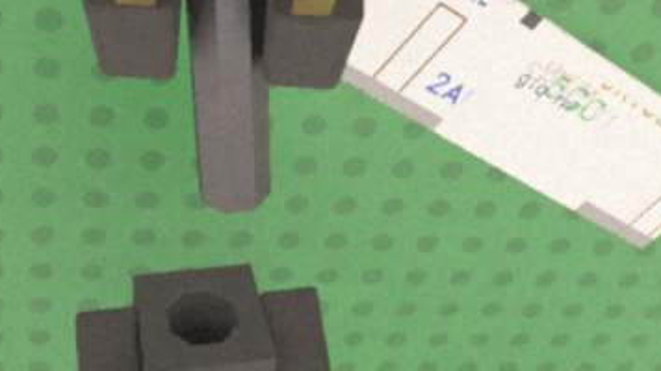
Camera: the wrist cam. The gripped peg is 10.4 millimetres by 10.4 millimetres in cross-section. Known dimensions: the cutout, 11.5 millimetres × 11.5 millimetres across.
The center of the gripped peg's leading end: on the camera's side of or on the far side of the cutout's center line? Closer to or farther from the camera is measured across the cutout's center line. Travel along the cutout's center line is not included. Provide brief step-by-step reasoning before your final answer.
Leading end at [234, 189], cutout at [202, 315]
Gap along the axis ≈ 28.3 mm
Pushed straight in, it lands at [225, 312]
Its miss has a component of 3.8 px away from the camera
Scale that way ≈ 4.6 px/mm
Offset = 3.8 / 4.6 = 0.8 mm
Answer: far side
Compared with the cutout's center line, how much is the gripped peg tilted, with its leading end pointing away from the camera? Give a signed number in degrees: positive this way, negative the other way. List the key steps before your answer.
If it were straight, the gripped peg would be seen about 48° from end-on
It's seen about 49° from end-on
Its tail end leans 49 - 48 = 1° away from the camera, so its leading end points towards the camera
Answer: -1
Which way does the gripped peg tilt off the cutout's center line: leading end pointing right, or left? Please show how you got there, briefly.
Leading end at [234, 189]
30 mm back along its center line: [226, 21]
If it were straight, that would be at [247, 25]
The difference has a component of 20.5 px left
At about 7.39 px/mm, that's 20.5 / 7.39 = 2.8 mm
Its tail end leans asin(2.8 / 30) = 5° that way, so its leading end points right
Answer: right
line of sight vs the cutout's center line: 40 deg
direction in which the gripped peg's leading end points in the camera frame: [0.04, 0.82, 0.57]
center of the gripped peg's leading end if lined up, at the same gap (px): [208, 191]
